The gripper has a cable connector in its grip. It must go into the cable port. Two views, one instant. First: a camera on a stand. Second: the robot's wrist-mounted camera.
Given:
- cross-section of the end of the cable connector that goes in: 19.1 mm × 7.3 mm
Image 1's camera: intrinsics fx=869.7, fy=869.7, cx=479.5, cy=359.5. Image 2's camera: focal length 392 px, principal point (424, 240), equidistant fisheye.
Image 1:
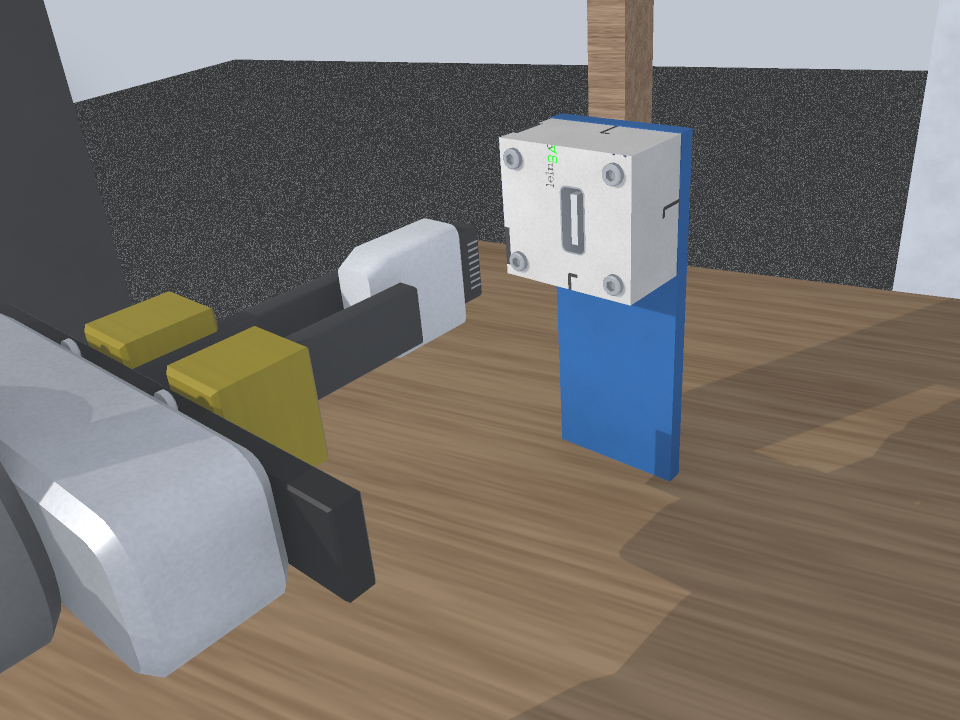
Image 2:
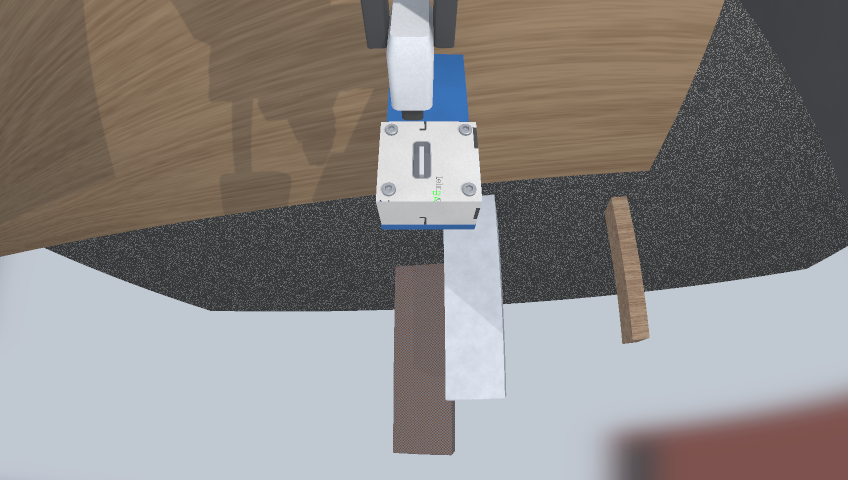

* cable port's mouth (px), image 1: (572, 220)
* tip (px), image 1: (469, 258)
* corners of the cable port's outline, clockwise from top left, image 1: (560, 186), (583, 190), (584, 255), (562, 250)
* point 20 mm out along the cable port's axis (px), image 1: (529, 242)
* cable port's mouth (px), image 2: (421, 159)
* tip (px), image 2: (413, 99)
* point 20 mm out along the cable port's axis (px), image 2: (421, 133)
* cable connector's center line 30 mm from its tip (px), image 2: (411, 33)
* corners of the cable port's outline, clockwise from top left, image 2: (413, 142), (430, 142), (430, 178), (412, 178)
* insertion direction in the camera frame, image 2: [0.00, 0.36, 0.93]
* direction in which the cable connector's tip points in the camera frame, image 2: [0.00, 0.36, 0.93]
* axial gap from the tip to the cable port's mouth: 47 mm
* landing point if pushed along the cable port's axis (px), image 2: (415, 169)
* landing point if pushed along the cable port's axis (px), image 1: (579, 205)
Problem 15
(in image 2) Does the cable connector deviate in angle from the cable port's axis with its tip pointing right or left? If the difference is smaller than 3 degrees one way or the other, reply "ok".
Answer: ok
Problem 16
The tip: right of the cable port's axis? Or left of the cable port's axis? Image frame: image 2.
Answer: left
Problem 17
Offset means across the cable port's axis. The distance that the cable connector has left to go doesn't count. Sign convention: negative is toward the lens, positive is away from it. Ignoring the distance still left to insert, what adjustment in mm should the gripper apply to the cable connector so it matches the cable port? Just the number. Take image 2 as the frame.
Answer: 5
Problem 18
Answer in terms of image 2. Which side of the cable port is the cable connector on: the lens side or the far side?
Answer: the lens side
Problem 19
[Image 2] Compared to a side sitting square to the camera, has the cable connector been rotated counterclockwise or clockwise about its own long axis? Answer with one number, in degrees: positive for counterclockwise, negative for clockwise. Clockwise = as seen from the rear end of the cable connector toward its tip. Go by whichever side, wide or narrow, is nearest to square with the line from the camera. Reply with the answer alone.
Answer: -2
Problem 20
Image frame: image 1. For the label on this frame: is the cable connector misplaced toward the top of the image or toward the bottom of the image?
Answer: Top
